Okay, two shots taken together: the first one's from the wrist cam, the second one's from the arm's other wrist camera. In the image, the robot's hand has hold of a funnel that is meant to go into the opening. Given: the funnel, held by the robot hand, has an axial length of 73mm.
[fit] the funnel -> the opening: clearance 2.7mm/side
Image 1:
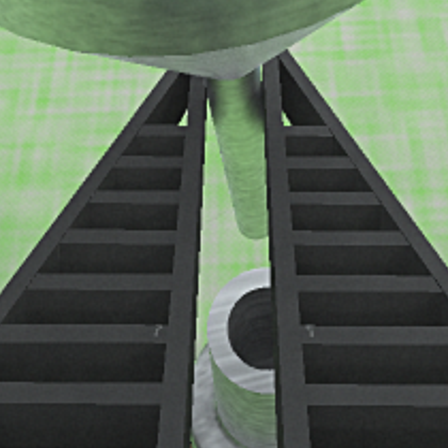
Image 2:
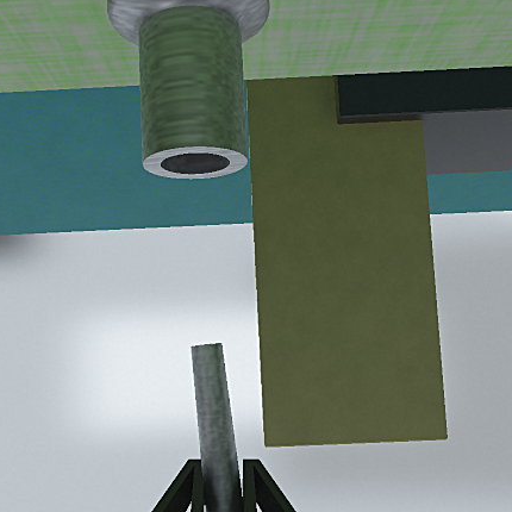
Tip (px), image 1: [257, 220]
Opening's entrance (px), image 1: [267, 327]
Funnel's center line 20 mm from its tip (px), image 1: [240, 126]
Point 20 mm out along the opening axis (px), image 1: [264, 263]
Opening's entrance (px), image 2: [195, 164]
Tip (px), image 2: [206, 344]
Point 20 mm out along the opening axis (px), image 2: [199, 277]
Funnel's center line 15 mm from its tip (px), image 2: [216, 433]
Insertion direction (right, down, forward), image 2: [-0.04, -0.99, 0.10]
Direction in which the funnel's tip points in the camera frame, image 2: [-0.11, -0.99, 0.05]
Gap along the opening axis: 31.5 mm
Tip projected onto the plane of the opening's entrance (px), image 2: [198, 163]
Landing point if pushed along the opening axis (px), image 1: [263, 327]
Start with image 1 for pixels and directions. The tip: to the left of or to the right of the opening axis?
Left
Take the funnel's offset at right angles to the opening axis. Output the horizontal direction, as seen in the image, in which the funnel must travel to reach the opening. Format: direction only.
right
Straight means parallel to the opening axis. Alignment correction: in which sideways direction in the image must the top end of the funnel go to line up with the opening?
Right
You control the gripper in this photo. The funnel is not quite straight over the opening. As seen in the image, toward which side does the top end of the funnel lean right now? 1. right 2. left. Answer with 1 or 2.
2
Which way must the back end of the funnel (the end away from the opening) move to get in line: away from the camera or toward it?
Toward it
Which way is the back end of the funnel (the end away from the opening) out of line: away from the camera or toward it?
Away from the camera
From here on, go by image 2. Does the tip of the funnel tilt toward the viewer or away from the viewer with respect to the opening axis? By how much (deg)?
2.6 degrees toward
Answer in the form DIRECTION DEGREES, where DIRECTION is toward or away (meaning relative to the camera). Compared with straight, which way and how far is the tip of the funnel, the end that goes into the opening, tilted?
toward 2.6
